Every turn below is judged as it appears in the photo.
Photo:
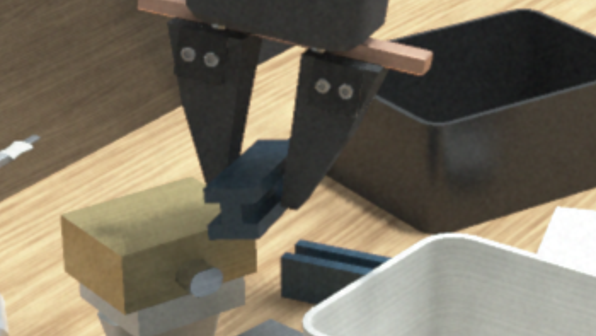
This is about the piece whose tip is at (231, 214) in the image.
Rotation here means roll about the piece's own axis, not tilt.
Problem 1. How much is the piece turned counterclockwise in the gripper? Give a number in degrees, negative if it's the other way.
+15
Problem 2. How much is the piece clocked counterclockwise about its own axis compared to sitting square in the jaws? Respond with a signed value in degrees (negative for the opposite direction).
+15
